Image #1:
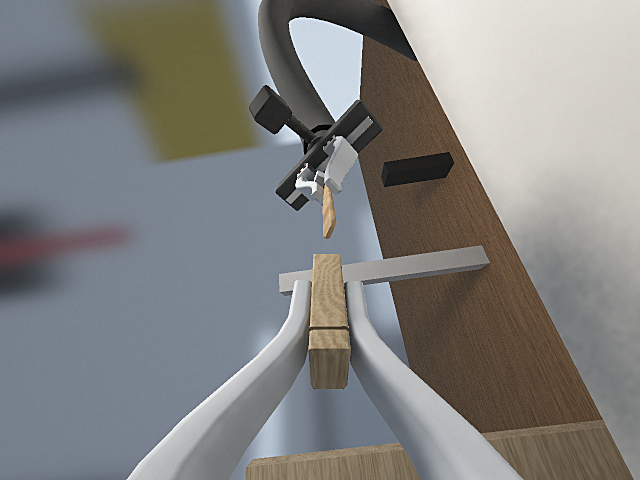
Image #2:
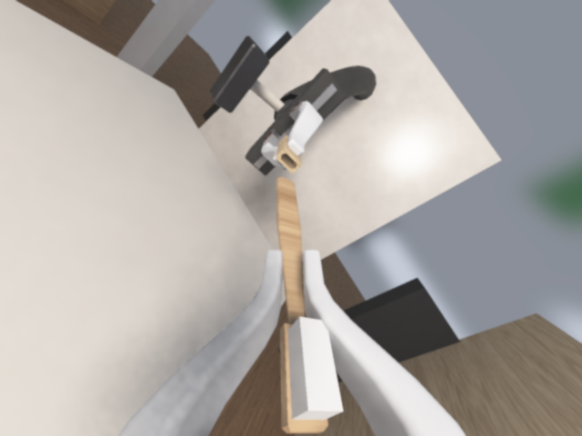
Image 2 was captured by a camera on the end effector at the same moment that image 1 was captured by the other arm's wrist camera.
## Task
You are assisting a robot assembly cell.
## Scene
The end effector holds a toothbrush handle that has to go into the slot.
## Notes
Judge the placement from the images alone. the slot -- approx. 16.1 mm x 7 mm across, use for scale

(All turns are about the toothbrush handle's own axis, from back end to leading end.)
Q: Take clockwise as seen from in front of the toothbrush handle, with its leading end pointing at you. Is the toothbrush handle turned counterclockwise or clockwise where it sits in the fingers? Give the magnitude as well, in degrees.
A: Counterclockwise, 24°
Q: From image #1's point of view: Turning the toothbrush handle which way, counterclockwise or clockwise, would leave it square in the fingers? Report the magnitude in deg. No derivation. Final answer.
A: Clockwise, 24°
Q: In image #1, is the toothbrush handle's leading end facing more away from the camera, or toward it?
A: Toward
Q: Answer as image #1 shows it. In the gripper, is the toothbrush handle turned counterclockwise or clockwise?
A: Counterclockwise
